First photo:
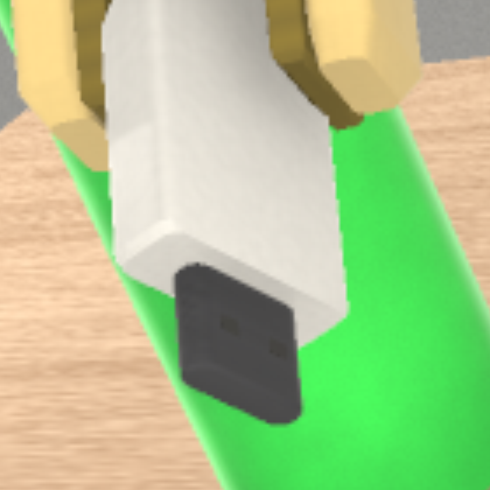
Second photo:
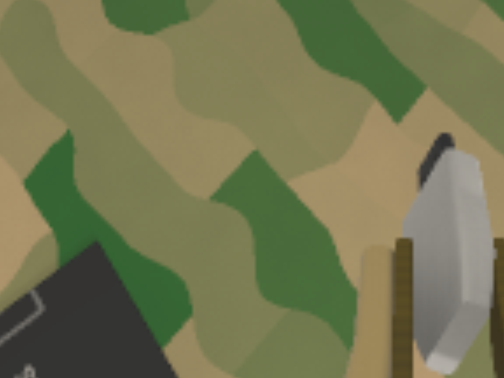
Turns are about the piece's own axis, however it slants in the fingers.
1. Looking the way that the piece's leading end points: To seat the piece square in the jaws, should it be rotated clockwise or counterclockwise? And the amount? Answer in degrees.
27° counterclockwise

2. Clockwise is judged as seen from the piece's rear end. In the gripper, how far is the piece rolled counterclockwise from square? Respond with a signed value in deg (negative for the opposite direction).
-27
